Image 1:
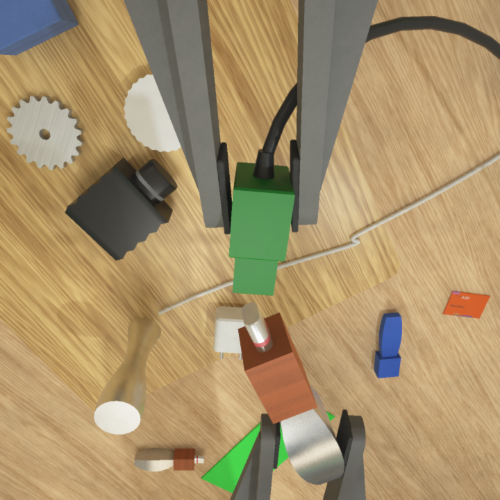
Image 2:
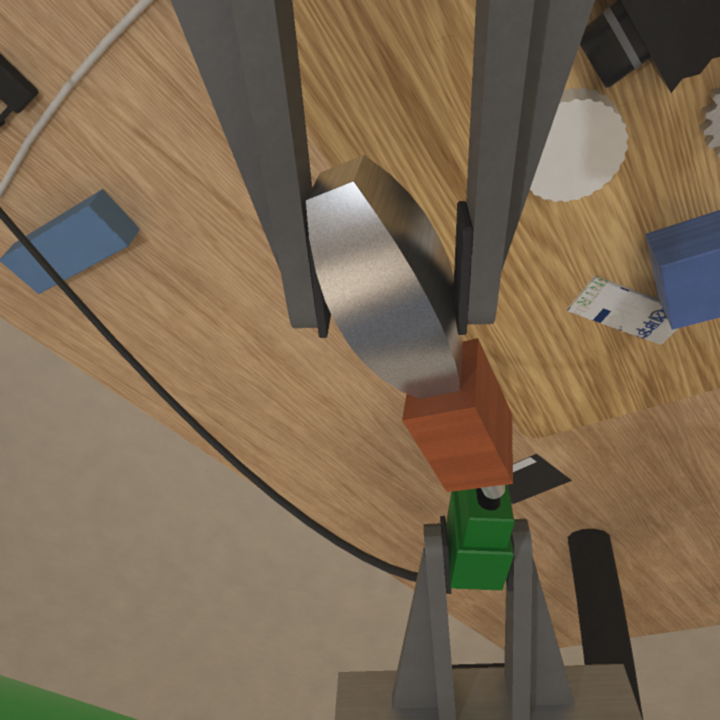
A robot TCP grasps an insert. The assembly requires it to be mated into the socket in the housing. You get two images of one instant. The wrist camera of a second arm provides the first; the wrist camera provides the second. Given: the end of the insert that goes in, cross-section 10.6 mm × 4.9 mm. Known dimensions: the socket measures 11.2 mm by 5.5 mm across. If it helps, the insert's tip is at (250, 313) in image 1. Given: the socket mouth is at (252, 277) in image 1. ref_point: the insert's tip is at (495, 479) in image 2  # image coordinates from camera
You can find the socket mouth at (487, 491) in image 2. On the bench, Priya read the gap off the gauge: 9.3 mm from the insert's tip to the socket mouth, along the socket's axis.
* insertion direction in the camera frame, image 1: [0.09, -0.86, -0.50]
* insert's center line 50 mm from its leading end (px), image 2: (408, 316)
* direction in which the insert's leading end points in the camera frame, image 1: [-0.36, -0.81, -0.46]
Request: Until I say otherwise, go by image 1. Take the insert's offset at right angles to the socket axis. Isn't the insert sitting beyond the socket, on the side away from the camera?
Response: No
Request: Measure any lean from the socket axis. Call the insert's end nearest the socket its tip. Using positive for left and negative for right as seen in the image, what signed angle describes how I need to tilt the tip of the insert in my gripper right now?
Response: -26°
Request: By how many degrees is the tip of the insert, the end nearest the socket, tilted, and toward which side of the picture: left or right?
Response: 26° to the left
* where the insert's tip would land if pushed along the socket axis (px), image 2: (489, 504)
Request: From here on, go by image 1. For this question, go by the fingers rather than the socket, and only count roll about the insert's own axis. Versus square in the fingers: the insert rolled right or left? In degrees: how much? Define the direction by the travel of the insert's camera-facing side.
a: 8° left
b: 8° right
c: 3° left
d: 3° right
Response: b
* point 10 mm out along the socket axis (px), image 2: (493, 464)
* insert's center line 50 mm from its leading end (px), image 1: (303, 422)
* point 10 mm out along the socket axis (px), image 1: (249, 306)
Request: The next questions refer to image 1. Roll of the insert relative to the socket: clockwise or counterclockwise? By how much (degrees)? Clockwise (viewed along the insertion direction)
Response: clockwise, 8°
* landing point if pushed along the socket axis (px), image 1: (253, 285)
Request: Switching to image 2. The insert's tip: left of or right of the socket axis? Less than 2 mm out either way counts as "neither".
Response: neither
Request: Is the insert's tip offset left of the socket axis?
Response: no
